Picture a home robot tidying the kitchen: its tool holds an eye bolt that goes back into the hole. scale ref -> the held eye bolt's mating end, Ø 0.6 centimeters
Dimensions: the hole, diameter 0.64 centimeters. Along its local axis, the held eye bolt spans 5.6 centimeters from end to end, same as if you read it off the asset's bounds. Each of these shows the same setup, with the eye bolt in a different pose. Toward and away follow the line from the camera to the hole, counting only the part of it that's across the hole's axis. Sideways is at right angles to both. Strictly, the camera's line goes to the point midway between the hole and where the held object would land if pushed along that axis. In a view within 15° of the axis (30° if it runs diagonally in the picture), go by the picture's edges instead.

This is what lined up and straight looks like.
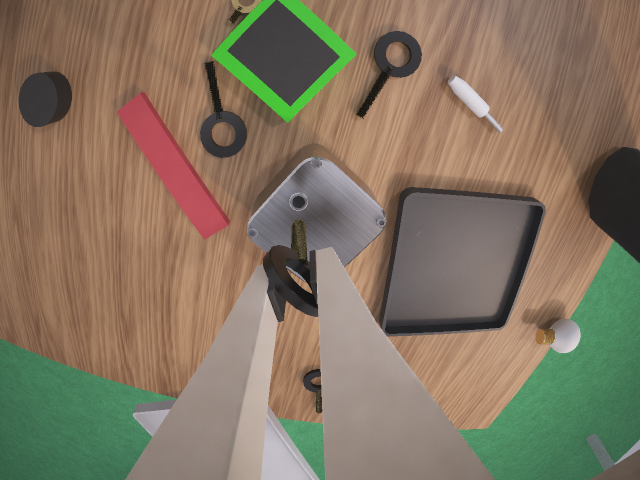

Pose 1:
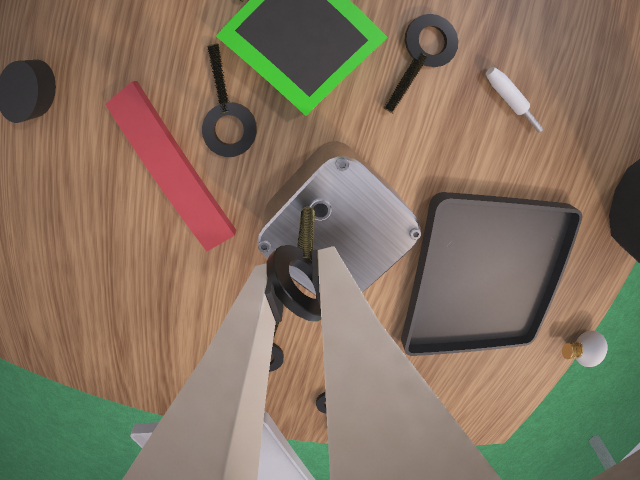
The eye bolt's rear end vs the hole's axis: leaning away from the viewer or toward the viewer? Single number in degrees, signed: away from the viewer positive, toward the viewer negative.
9
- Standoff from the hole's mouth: 0.6 mm

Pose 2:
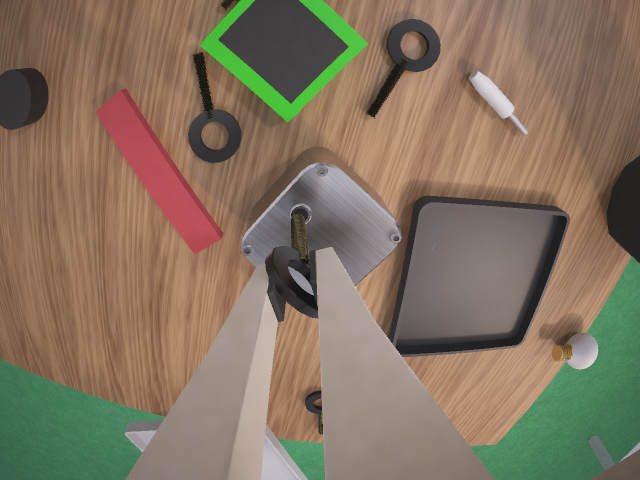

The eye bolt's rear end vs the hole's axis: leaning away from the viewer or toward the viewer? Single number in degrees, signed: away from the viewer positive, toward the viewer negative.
4

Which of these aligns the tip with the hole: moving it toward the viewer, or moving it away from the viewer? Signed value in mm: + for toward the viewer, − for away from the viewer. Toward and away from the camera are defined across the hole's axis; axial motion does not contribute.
0.8
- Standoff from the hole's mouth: 3.1 mm

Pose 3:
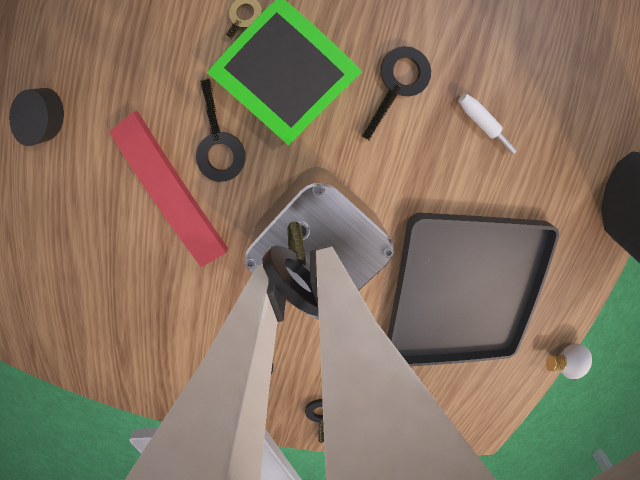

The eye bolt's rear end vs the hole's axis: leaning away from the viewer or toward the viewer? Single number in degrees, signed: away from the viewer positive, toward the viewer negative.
1

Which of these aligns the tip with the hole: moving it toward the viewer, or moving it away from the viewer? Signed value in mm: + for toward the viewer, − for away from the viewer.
-6.8
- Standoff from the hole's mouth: 12.3 mm

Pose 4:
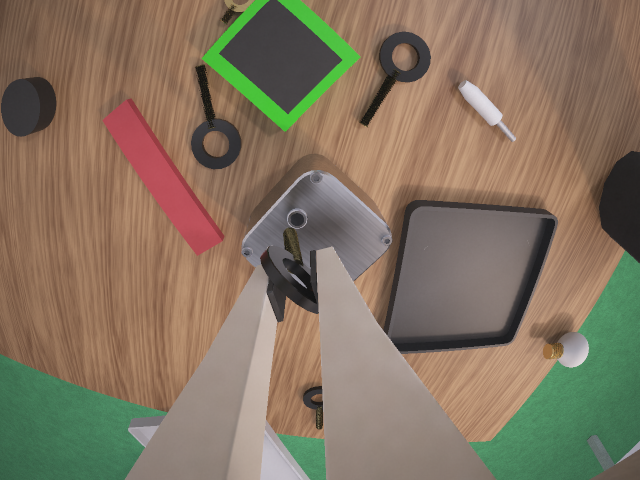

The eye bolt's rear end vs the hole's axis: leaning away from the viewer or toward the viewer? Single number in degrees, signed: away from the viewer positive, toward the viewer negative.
-5

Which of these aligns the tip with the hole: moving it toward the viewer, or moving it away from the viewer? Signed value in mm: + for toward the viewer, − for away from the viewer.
1.4
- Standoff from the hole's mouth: 12.2 mm

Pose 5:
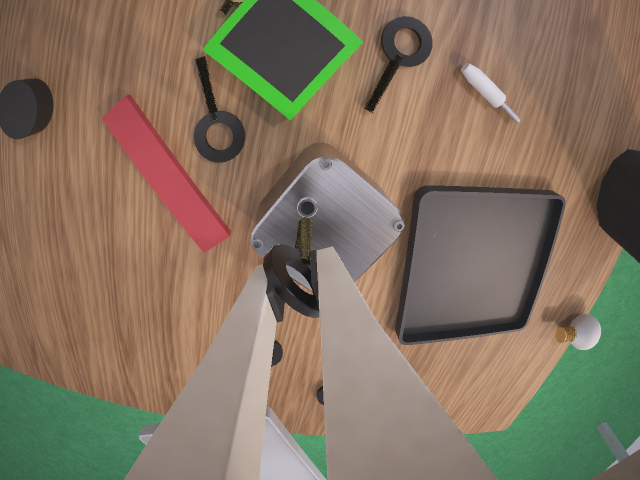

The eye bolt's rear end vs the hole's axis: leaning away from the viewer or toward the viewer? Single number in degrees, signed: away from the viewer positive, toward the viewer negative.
1

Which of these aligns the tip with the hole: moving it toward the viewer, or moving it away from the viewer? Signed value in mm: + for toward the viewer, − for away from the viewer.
2.7
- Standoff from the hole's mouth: 10.2 mm

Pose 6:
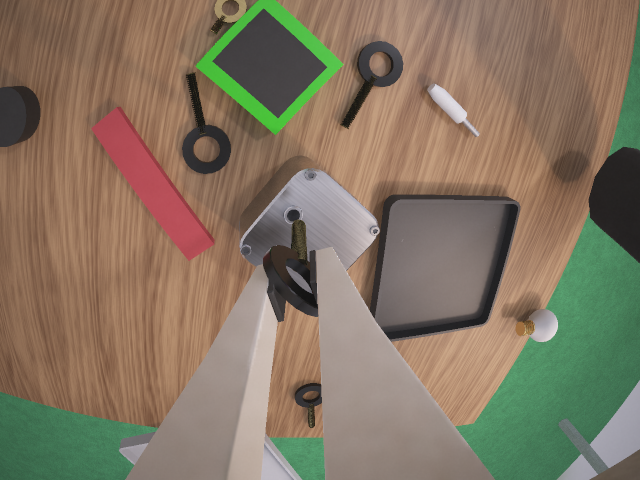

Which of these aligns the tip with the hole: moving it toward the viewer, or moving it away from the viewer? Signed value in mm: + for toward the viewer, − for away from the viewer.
-4.0
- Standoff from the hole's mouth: 23.1 mm

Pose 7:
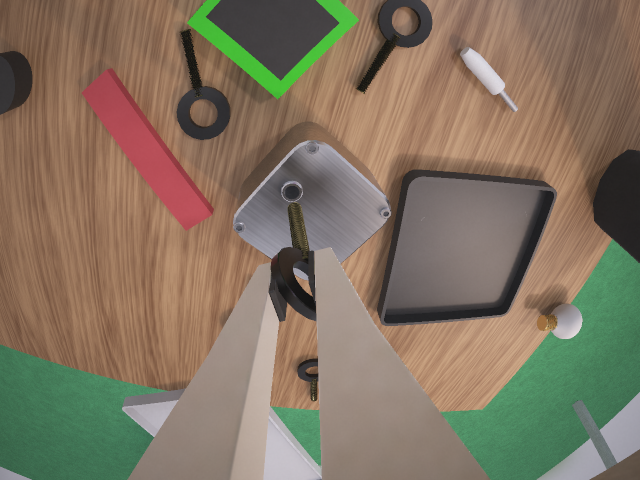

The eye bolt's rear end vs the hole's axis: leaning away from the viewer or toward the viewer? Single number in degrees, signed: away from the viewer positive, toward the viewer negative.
8

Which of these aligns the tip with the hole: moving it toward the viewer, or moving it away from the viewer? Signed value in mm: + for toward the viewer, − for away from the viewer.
2.6
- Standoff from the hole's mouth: 9.5 mm
